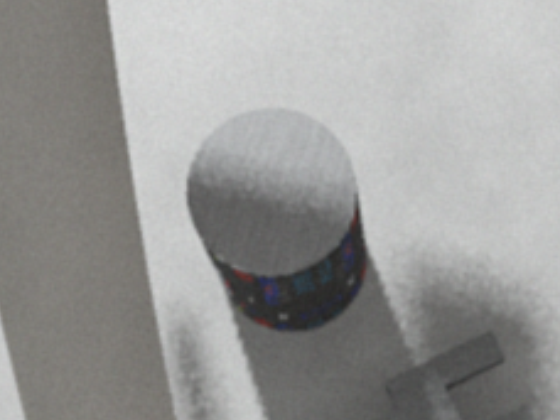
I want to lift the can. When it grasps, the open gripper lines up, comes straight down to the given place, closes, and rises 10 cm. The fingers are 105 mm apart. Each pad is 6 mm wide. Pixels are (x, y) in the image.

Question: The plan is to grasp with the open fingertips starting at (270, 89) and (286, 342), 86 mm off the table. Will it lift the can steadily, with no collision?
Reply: Yes.
